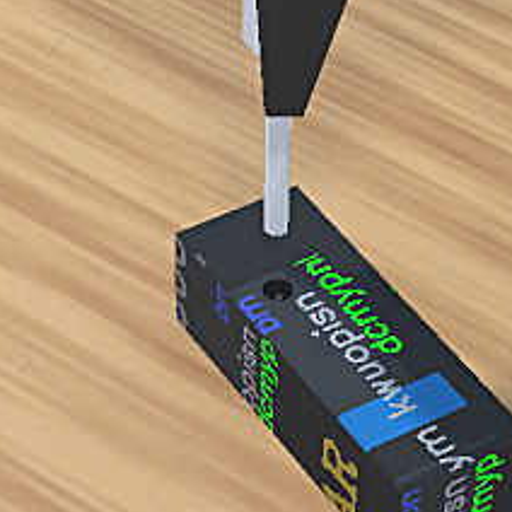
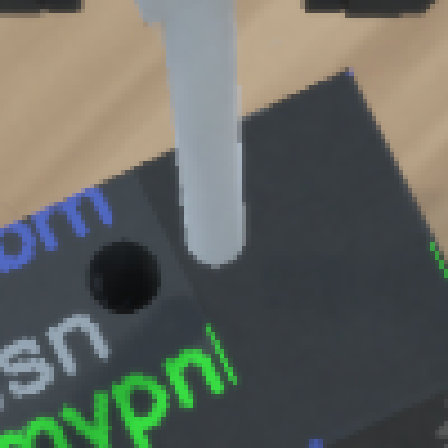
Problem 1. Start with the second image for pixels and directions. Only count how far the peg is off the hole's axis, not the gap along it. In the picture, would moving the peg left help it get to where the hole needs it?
Yes
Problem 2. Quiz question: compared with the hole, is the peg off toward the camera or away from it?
Toward it
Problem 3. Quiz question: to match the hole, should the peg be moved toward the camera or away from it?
Away from it
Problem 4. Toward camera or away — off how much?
1.3 mm toward the camera.
